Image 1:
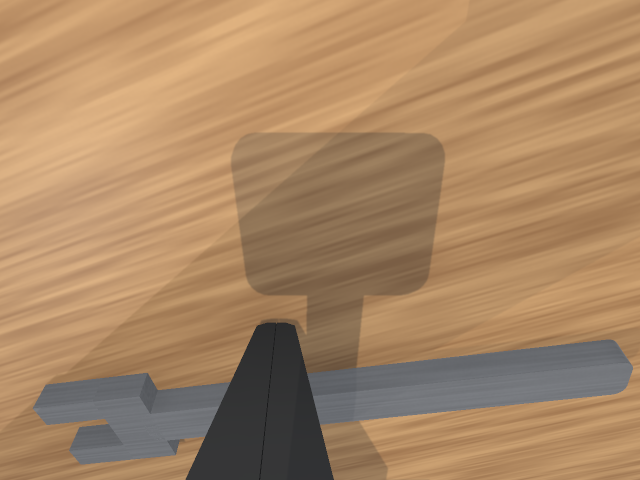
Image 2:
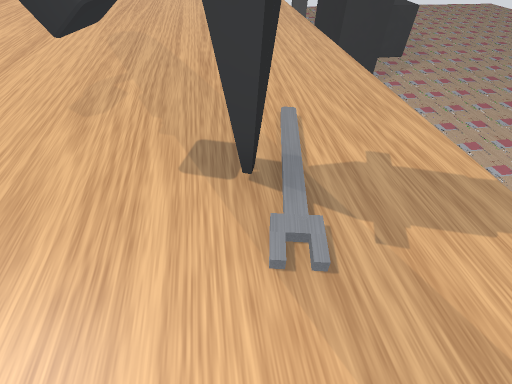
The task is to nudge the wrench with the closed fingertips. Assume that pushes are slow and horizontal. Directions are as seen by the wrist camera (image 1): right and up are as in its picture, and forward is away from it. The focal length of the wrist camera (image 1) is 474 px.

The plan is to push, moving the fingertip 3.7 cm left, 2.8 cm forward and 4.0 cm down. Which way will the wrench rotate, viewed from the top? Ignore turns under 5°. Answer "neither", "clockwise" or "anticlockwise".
anticlockwise
